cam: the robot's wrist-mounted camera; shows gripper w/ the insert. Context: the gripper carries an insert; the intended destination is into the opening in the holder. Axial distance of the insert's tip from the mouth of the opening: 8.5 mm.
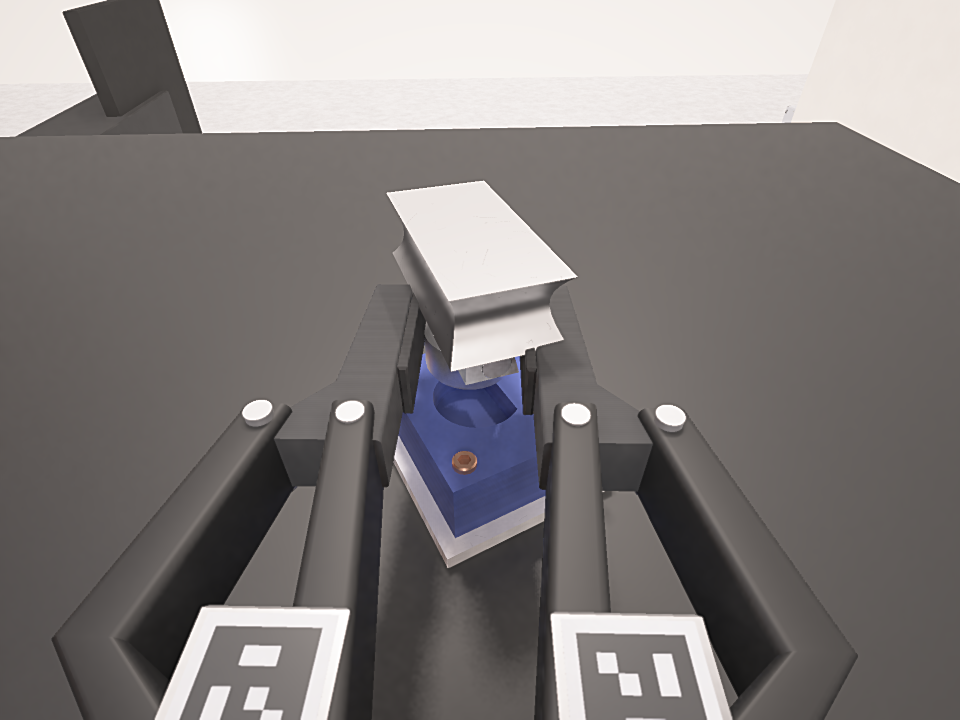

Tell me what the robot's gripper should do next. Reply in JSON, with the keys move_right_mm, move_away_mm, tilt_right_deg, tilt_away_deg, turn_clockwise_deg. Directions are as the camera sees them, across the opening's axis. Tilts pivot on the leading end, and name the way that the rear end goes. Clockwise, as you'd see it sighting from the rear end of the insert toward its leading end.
{"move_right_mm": 1.8, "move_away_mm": -3.2, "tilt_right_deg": -1, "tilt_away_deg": 0, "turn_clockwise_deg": -8}
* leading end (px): (469, 361)
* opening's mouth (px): (476, 395)
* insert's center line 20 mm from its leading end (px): (469, 293)
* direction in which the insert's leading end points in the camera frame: [-0.01, 0.77, 0.64]
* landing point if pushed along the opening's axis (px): (469, 386)
